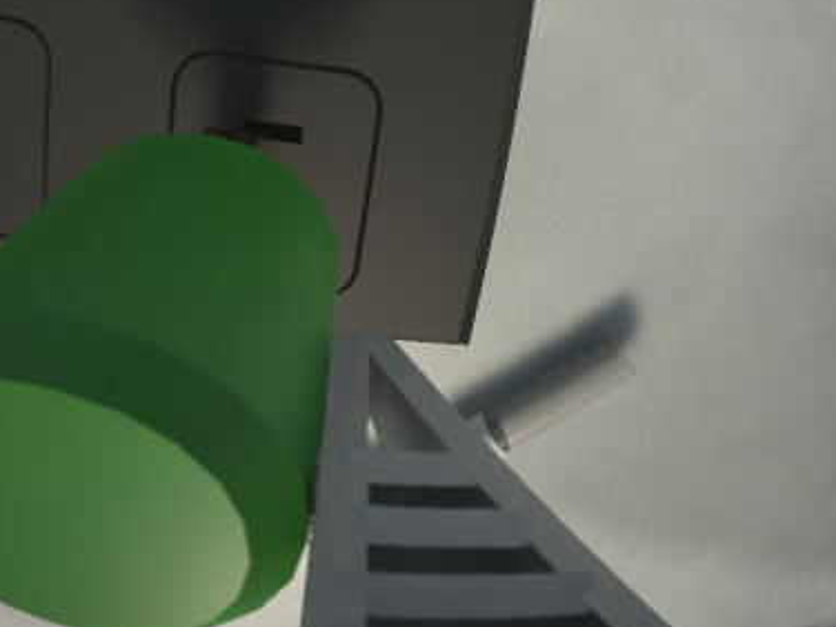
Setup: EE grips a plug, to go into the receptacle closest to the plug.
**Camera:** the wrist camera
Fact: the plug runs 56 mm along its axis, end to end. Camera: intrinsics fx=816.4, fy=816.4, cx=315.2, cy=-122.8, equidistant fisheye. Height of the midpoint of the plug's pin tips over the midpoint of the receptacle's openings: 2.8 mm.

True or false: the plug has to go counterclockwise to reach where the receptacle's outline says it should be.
False.

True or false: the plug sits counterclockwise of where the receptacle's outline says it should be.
True.

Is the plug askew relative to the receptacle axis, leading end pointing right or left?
right

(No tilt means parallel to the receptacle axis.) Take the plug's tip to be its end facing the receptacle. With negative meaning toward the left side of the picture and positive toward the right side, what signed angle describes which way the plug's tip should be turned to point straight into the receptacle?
-2°

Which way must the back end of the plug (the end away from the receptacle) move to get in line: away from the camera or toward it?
Away from the camera

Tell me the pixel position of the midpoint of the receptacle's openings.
[266, 181]

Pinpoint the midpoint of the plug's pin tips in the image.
[231, 188]

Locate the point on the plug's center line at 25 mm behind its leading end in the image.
[181, 285]

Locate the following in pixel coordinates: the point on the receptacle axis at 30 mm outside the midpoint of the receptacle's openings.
[223, 319]

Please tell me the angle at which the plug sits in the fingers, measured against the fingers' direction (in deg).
10

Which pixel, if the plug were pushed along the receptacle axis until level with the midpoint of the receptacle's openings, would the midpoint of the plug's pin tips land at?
[235, 178]
